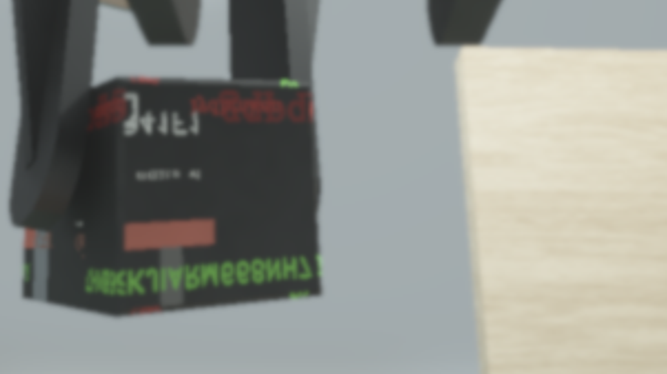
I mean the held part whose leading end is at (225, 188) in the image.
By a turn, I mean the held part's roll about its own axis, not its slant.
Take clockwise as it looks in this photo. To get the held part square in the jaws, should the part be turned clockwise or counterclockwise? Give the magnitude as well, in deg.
Clockwise, 12°
